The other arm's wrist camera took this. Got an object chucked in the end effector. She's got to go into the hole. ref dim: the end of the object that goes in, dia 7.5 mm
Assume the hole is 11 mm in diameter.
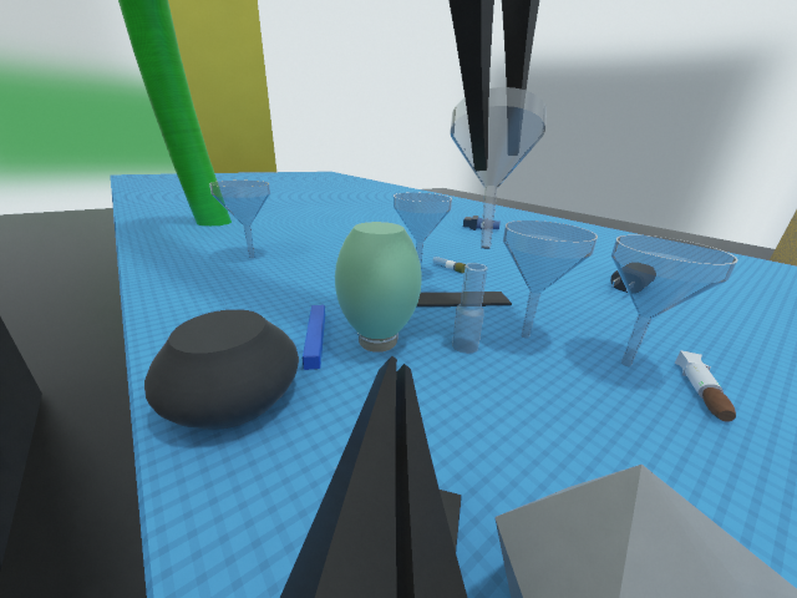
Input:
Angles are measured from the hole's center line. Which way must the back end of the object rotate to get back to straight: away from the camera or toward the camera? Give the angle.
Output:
Toward the camera, 27°
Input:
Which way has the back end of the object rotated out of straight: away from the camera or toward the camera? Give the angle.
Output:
Away from the camera, 27°
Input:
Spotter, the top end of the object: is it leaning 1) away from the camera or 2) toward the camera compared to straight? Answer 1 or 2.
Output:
1
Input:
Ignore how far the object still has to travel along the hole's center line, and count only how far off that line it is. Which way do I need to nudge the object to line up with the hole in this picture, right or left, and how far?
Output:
Left, 3.8 mm
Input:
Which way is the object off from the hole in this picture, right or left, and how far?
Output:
Right, 3.8 mm
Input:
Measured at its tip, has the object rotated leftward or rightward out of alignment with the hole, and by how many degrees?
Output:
Rightward, 3°
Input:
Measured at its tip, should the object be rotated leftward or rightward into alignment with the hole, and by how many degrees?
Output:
Leftward, 3°
